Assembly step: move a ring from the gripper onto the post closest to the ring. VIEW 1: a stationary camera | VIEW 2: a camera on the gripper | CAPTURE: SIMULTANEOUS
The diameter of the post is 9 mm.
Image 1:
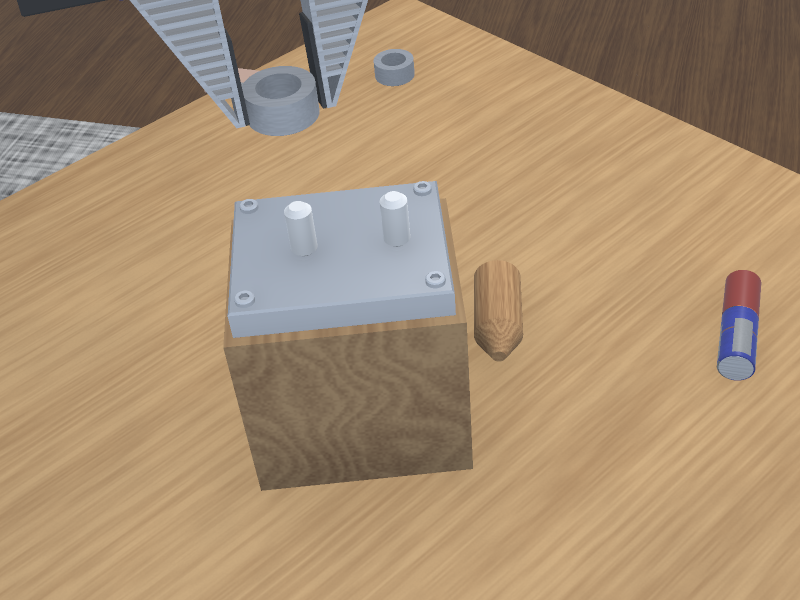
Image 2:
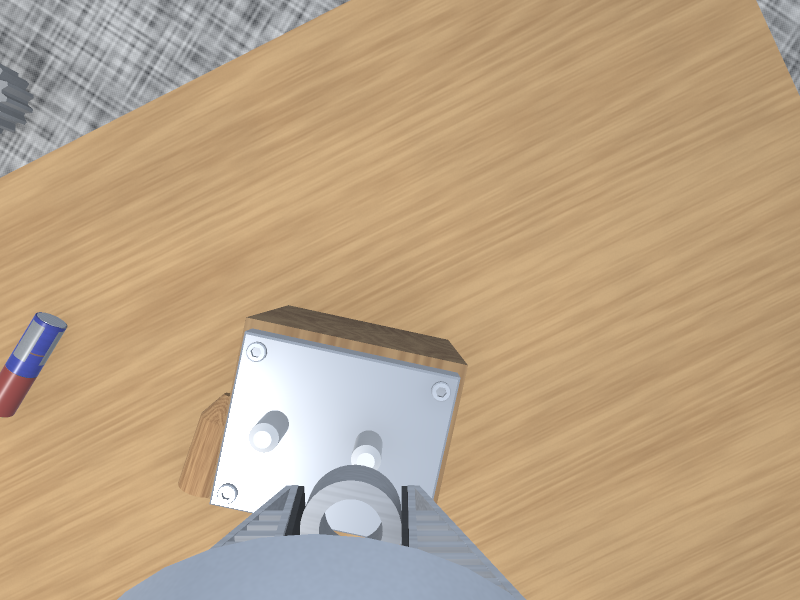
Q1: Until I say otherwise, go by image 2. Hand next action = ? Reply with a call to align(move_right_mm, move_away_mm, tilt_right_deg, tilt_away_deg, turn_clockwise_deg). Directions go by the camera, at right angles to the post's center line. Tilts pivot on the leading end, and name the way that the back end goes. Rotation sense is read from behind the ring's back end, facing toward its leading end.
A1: align(0.7, 0.1, 0, 0, 0)

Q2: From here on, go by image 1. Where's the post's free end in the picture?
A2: (296, 206)

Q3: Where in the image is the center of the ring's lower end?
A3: (283, 115)

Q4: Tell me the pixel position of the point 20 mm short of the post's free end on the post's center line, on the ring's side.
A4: (288, 155)

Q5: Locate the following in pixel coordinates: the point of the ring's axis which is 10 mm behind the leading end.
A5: (278, 86)

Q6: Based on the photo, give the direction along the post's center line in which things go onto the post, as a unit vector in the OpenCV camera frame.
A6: [0.07, 0.73, 0.68]

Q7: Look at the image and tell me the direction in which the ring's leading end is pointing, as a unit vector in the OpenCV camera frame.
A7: [0.07, 0.72, 0.69]

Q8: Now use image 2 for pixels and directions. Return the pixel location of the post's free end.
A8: (365, 461)

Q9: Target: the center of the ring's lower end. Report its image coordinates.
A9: (354, 510)

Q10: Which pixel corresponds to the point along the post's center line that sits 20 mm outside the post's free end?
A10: (361, 487)

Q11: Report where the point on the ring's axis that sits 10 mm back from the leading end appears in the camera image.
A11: (350, 529)

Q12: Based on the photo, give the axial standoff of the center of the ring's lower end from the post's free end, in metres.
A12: 0.0347

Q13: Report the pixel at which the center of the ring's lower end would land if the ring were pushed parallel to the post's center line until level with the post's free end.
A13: (363, 461)

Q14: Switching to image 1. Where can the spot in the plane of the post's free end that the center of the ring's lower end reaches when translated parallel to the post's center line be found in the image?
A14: (299, 205)

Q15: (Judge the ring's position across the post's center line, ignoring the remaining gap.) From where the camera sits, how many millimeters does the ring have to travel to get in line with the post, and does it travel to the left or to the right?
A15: 0.7 mm, to the left

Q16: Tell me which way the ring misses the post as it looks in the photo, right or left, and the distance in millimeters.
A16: Right, 0.7 millimeters
